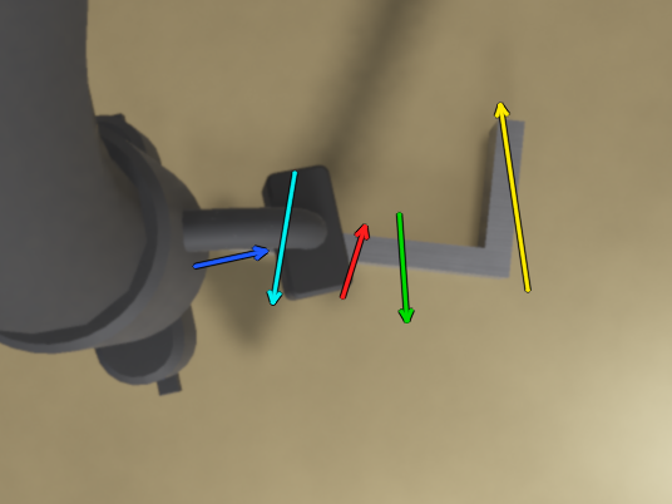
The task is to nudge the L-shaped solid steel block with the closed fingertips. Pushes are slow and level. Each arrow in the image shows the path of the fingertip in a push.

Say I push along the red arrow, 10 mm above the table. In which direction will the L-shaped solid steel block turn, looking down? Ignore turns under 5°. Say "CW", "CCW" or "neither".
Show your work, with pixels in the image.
The push goes from (342, 297) to (364, 226).
In the image, it goes mostly up.
The center of mass is at (400, 231).
The push's line passes left of the center of mass.
Pushing up, left of the center of mass, turns it clockwise.
Answer: CW
